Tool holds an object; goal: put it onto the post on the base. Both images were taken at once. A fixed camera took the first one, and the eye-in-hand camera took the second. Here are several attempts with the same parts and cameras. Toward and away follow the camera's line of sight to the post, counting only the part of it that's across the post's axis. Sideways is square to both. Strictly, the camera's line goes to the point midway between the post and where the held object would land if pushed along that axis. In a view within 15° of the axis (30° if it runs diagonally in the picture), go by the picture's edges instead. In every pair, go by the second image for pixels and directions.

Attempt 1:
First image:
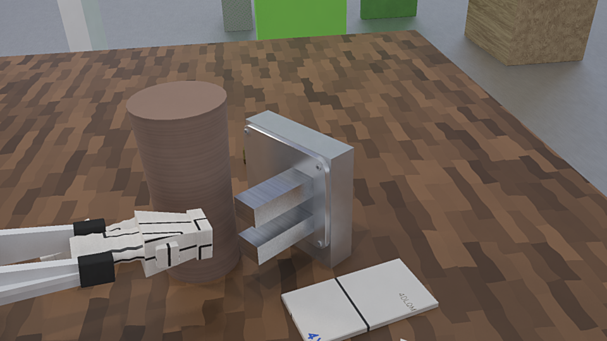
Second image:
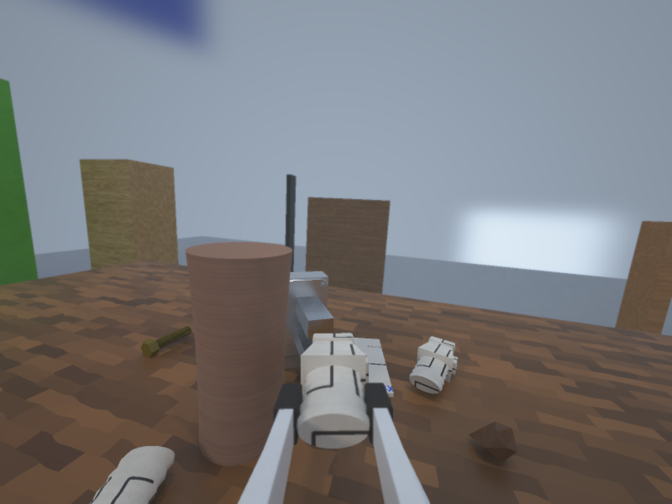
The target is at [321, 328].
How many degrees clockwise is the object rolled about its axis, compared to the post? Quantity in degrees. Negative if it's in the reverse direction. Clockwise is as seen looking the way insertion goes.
-2
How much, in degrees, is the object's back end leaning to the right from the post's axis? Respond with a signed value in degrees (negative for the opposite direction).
-12
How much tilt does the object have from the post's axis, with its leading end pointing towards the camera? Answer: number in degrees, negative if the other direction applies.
-17
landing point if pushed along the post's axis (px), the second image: [320, 328]
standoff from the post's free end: 28.2 mm

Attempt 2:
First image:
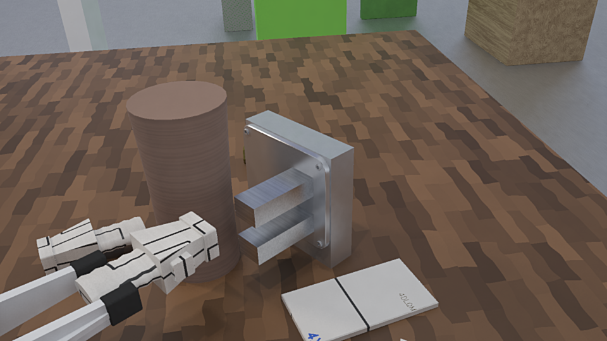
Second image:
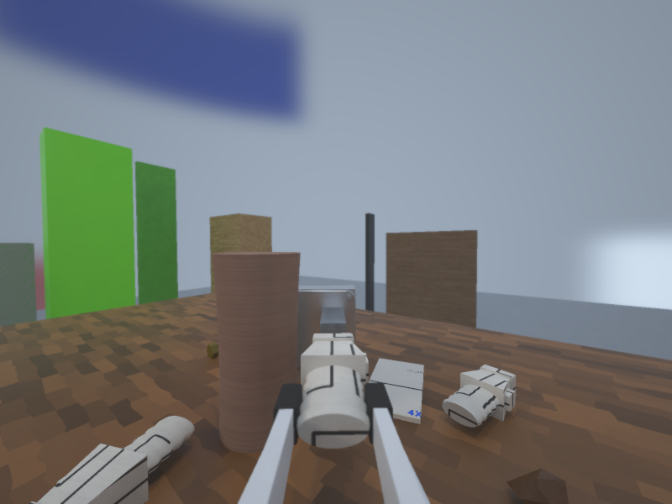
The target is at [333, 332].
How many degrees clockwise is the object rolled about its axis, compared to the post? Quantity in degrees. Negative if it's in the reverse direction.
0
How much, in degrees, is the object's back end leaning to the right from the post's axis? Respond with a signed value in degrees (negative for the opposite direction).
0
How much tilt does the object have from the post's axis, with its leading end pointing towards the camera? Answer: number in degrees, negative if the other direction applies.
0
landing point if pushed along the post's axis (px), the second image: [333, 332]
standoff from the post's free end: 28.9 mm

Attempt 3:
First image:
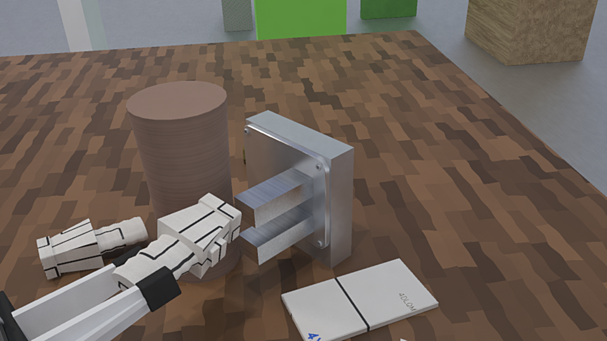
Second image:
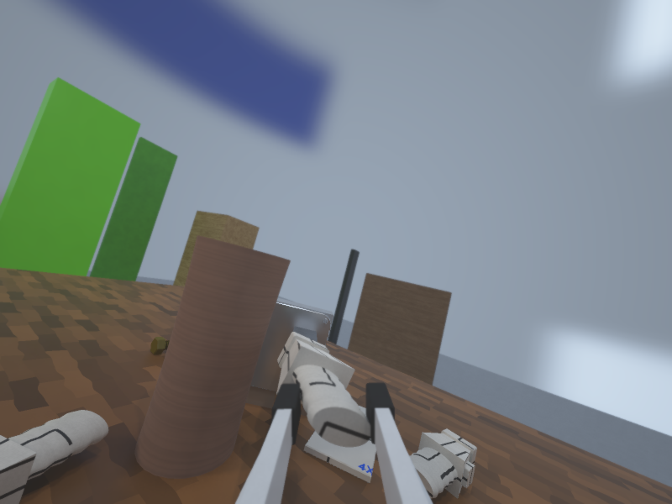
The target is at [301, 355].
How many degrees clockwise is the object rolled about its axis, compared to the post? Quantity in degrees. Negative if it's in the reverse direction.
14
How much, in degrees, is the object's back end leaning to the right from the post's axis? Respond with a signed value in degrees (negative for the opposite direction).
14
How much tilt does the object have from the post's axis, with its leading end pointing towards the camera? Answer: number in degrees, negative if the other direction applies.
2
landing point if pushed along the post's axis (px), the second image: [302, 346]
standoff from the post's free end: 14.8 mm

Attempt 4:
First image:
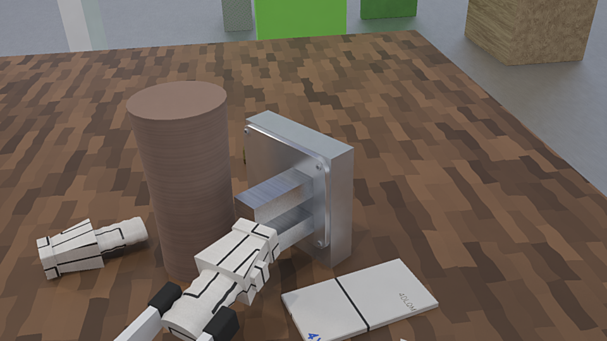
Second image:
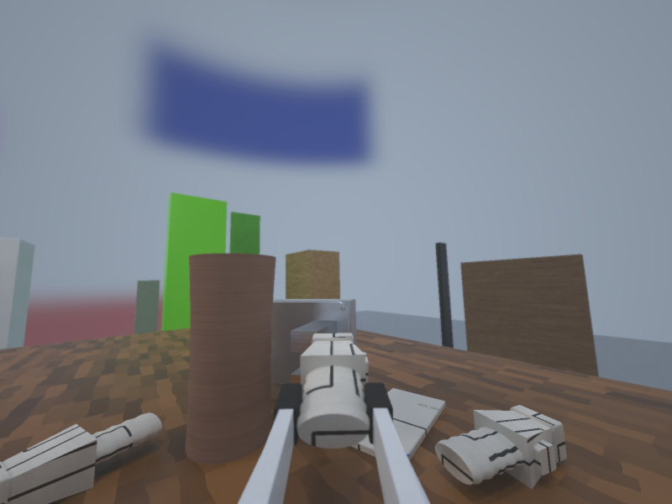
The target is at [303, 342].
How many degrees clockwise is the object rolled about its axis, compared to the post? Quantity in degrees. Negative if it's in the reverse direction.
2
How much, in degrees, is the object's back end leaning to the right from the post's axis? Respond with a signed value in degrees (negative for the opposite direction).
16
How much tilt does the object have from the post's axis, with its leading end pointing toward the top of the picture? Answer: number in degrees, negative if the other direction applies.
8
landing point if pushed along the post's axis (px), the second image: [335, 345]
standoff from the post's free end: 6.7 mm
